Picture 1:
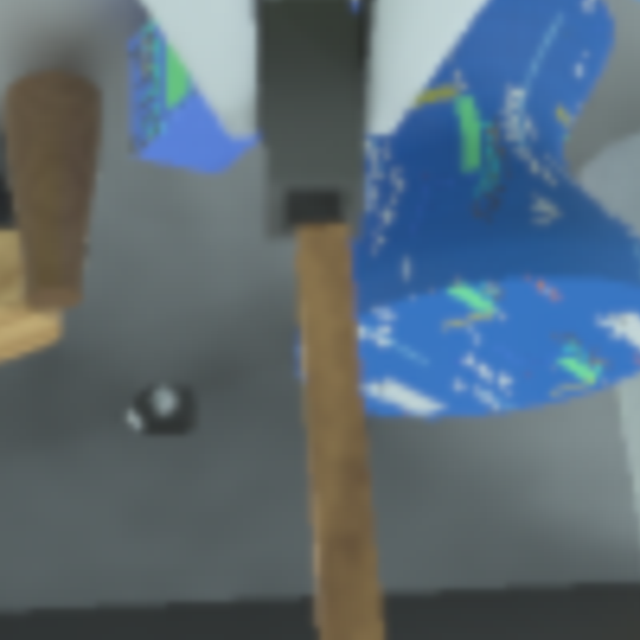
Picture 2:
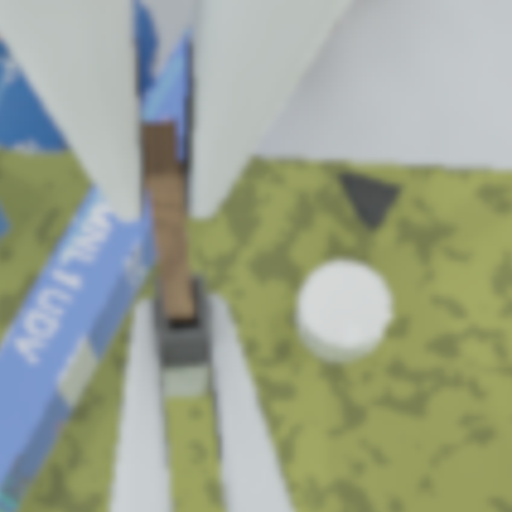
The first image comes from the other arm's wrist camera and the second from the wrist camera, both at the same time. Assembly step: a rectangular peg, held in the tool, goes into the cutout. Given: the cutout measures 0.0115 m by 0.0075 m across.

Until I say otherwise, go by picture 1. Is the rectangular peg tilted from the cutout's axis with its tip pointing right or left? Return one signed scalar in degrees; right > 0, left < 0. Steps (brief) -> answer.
Tip at (321, 242)
30 mm back along its center line: (339, 484)
If it were straight, that would be at (330, 486)
The difference has a component of 8.8 px right
At about 8.97 px/mm, that's 8.8 / 8.97 = 1.0 mm
Its back end leans asin(1.0 / 30) = 2° that way, so its tip points left
Answer: -2
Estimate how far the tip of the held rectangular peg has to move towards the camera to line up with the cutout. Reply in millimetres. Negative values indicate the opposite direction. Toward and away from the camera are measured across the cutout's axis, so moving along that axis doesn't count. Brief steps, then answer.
Picture 1: tip at (321, 242), cutout at (314, 212)
Picture 2: tip at (178, 295), cutout at (182, 305)
Let g be the gap along the axis, d the offset away from picture 1's camera, and s the offset to the right in picture 1
s ≈ 0.7 mm
In picture 1 it looks 3.8 mm out along the axis: 0.9 g + 0.44 d = 3.8
In picture 2 it looks 2.3 mm out along the axis: 0.31 g + 0.94 d - 0.11 s = 2.3
Solving: g = 3.6 mm, d = 1.4 mm
Answer: 1.4
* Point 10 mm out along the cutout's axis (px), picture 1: (317, 287)
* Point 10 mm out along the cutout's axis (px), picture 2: (182, 291)
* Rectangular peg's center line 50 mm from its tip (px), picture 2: (169, 215)
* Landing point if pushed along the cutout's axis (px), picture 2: (178, 300)
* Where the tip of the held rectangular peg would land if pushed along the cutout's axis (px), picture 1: (320, 217)
